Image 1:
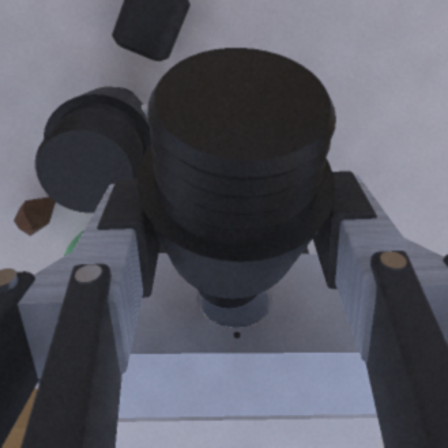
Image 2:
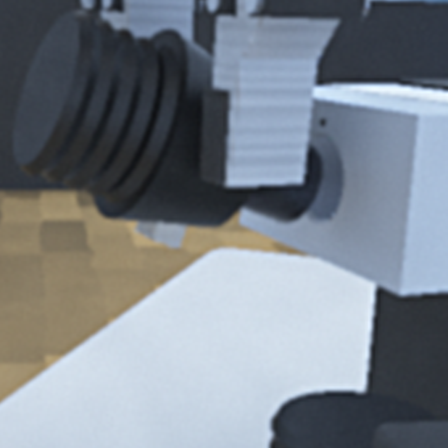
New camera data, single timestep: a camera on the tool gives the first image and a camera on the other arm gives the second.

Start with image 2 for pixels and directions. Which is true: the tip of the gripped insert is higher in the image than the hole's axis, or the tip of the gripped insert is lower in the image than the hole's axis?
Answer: lower

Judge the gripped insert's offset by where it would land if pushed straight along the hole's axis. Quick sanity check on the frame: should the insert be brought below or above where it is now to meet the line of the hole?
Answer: Above

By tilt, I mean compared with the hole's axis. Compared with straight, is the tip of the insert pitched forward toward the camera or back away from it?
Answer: The tip is pitched back away from the camera.

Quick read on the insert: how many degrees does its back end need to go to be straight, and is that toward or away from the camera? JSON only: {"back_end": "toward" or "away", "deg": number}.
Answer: {"back_end": "away", "deg": 4}

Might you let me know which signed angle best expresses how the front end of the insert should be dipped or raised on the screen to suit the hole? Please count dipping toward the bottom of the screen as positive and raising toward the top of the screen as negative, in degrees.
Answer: -19°

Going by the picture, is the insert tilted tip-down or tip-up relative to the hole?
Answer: tip-down

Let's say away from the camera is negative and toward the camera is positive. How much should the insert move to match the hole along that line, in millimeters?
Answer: -1.9 mm

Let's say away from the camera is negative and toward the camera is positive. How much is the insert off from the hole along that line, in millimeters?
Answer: +1.9 mm

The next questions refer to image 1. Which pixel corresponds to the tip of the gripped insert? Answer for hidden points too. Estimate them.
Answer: (228, 276)

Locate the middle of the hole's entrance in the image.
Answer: (234, 297)

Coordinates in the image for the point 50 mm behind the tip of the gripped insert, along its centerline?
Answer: (237, 164)

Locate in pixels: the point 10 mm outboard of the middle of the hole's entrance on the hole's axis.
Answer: (236, 271)

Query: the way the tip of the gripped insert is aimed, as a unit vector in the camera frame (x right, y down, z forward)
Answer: [-0.05, 0.74, 0.67]

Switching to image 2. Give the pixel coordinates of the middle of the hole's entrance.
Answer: (319, 179)

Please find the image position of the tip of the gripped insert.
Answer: (298, 185)

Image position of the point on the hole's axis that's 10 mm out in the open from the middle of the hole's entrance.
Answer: (284, 180)

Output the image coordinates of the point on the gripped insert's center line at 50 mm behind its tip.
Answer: (123, 119)

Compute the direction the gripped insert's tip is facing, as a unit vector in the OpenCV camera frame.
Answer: [0.86, 0.24, 0.44]

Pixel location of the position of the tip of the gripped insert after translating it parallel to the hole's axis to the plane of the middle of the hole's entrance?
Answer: (323, 184)

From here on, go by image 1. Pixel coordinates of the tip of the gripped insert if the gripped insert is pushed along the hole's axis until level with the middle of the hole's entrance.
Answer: (227, 294)

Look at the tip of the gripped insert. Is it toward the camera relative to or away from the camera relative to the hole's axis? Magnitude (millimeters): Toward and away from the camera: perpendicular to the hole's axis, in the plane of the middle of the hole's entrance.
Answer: away, 0.8 mm
